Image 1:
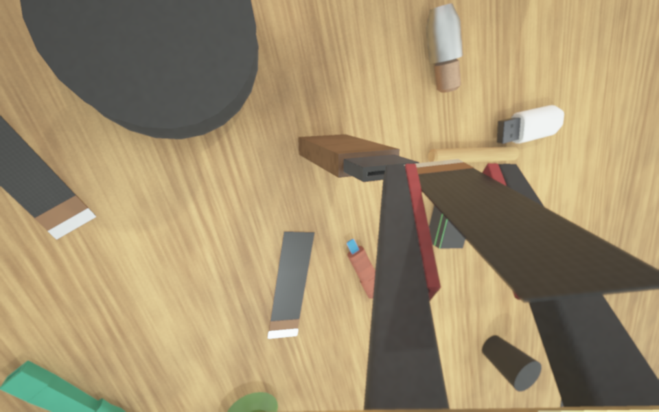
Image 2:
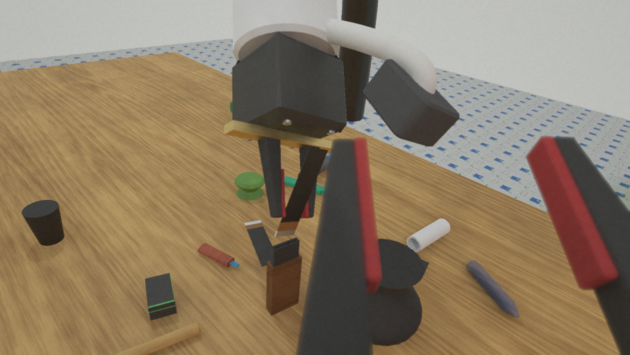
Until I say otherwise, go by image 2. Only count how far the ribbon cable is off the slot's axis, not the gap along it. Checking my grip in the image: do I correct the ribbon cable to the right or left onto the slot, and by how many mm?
Right, 1.0 mm
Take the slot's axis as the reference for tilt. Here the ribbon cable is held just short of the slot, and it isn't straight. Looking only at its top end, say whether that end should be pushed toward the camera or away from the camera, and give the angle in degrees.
Toward the camera, 12°
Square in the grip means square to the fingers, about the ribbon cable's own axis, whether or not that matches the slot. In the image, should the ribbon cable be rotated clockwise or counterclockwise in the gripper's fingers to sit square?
clockwise
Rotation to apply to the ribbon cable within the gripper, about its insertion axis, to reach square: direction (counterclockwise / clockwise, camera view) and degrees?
clockwise, 6°
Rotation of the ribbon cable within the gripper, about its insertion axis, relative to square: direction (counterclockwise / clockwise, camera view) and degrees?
counterclockwise, 6°
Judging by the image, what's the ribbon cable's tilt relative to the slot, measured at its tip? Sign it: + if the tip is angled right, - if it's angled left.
-17°
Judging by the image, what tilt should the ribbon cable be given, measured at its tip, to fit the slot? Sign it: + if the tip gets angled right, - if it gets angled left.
17°
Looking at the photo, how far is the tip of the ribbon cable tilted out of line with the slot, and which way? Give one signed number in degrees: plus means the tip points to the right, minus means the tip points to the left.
-17°
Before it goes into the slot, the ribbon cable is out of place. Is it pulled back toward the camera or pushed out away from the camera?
Pulled back
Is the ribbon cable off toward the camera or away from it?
toward
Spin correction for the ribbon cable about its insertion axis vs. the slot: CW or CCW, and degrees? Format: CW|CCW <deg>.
CW 6
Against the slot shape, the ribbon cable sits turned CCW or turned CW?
CCW
